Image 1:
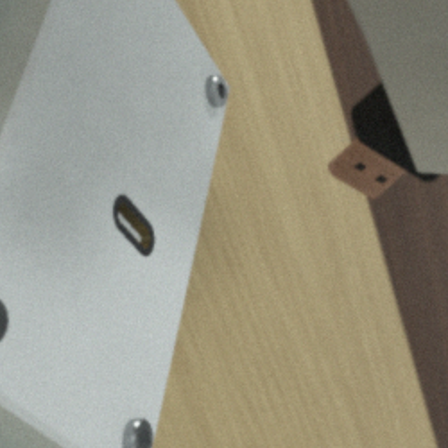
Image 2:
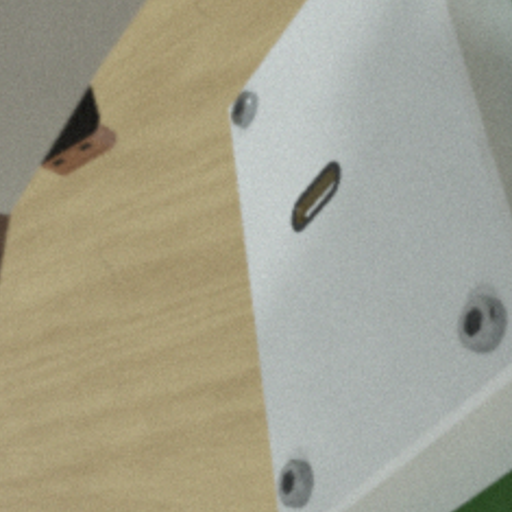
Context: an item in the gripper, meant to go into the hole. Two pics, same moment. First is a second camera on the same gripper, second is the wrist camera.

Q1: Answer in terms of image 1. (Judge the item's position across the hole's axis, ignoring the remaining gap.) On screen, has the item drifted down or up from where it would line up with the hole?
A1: Up

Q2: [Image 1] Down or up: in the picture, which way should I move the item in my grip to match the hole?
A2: down

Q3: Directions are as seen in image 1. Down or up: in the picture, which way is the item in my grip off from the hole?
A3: up

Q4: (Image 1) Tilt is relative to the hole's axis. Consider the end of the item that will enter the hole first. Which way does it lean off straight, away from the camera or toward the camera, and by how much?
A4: Away from the camera, 13°

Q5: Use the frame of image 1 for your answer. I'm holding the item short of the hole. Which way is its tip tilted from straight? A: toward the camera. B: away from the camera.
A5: B

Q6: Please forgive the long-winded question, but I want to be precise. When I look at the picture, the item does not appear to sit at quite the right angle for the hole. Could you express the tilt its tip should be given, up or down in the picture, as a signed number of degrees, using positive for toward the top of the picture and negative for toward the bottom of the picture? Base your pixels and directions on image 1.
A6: +31°

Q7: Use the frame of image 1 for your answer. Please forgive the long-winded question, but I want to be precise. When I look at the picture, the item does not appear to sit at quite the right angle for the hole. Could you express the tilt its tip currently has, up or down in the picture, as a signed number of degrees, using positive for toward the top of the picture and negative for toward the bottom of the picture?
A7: -31°

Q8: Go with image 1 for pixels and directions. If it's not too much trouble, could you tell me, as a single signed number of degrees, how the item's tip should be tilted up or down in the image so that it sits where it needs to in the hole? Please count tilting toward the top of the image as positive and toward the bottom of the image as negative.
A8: +31°

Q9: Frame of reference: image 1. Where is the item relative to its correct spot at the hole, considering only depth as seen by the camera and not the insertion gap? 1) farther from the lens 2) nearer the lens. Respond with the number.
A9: 1
